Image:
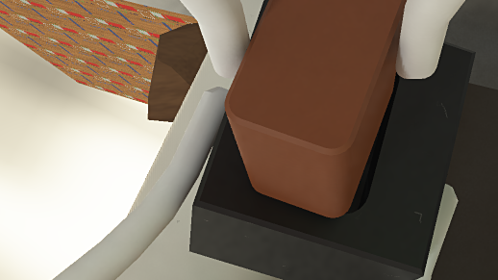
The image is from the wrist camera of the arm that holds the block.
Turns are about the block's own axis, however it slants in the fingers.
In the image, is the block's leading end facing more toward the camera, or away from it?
away

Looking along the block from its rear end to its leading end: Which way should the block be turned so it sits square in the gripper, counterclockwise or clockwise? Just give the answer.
counterclockwise

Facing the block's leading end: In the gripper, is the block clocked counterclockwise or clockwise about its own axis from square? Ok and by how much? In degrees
counterclockwise, 20°

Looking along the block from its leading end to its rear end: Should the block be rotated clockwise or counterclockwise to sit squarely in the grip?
clockwise

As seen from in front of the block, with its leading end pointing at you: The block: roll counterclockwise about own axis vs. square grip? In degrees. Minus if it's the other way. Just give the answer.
+20
